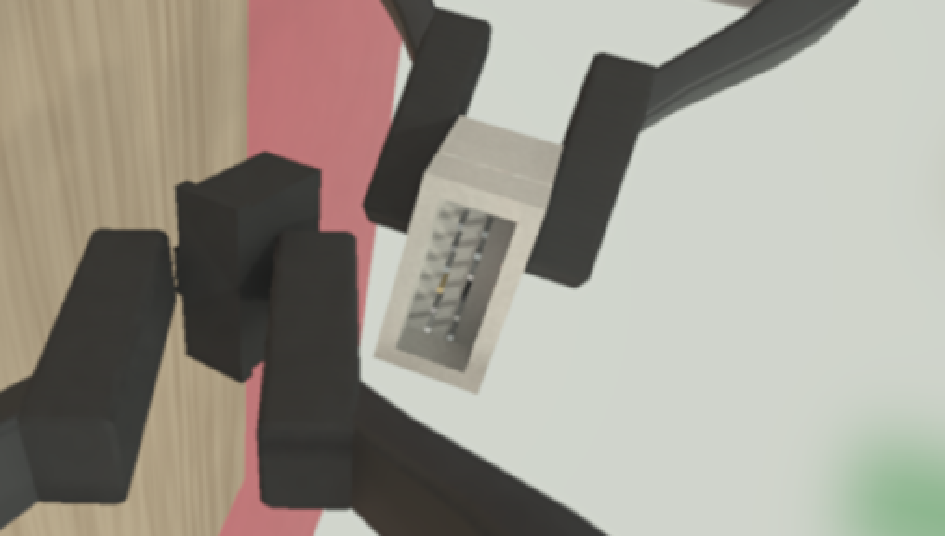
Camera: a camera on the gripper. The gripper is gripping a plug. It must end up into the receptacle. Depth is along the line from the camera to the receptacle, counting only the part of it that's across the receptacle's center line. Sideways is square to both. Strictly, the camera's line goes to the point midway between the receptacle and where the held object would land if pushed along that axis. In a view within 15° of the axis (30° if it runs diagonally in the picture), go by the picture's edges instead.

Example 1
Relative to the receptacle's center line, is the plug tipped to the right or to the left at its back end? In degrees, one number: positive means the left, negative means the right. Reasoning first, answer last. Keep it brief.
Leading end at (293, 237)
10 mm back along its center line: (239, 270)
If it were straight, that would be at (263, 273)
The difference has a component of 23.3 px to the left
At about 8.7 px/mm, that's 23.3 / 8.7 = 2.7 mm
Its back end leans asin(2.7 / 10) = 16° that way, so its leading end points to the right
=> 16
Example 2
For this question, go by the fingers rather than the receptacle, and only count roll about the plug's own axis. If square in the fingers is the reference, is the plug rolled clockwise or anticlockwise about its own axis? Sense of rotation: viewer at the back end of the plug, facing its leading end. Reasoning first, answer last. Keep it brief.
Across its leading end, its midline runs from (292, 309) to (294, 158)
Square in the fingers, that would run from (294, 310) to (292, 158)
So it's rolled about 2° clockwise
=> Clockwise
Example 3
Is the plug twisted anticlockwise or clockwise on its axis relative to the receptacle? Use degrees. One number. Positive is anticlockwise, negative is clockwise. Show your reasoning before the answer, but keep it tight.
Across its leading end, its midline runs from (292, 309) to (294, 158)
Matched to the receptacle, that would run from (282, 304) to (304, 163)
So it's rolled about 9° anticlockwise
=> 9
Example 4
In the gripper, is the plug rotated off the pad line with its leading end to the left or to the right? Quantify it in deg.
Right, 35°
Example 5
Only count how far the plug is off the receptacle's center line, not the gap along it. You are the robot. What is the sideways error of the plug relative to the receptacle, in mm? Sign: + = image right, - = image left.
-19.8 mm
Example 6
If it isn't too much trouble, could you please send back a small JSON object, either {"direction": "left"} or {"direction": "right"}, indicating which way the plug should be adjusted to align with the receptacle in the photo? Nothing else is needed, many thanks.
{"direction": "right"}
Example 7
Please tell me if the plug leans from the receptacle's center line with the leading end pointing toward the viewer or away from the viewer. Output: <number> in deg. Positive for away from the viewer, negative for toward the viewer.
-11
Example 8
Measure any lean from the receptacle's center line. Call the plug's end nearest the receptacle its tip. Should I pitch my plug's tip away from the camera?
Yes.
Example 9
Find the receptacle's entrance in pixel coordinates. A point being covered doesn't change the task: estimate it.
(452, 289)
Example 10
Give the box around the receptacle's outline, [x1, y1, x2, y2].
[394, 197, 518, 373]
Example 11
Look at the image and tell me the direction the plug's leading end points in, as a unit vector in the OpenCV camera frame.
[0.62, -0.41, 0.67]
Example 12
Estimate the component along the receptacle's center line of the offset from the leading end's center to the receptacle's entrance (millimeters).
1.9 mm
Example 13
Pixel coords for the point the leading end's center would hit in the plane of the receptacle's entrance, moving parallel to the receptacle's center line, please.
(298, 231)
